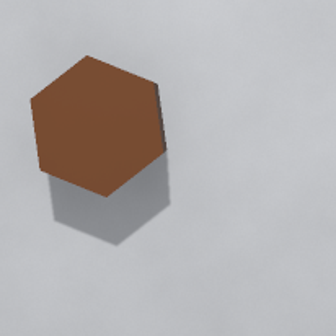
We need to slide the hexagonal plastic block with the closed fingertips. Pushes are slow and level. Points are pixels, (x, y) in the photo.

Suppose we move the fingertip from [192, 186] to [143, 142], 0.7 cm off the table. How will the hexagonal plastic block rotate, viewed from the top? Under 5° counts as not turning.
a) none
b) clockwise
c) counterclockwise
c
